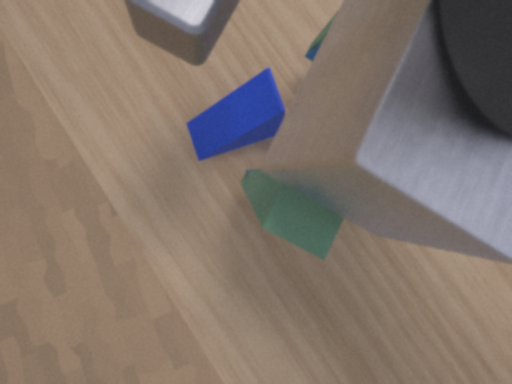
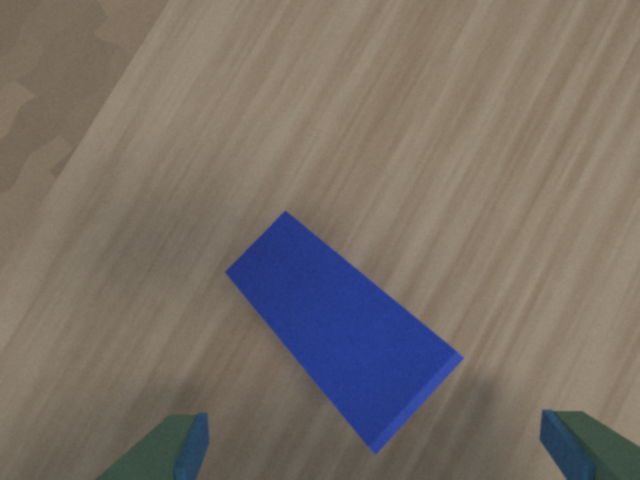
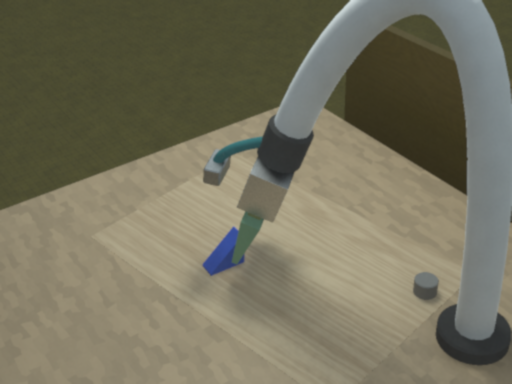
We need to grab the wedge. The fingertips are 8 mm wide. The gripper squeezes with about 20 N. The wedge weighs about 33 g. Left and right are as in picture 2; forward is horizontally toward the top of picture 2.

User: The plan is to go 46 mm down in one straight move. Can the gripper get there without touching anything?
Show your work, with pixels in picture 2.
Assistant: Path of the gripper's tip: [373, 425] to [360, 389]
Height above the table: 33 mm to -13 mm
After 32 mm, a finger hits the table at [493, 407].
Answer: No
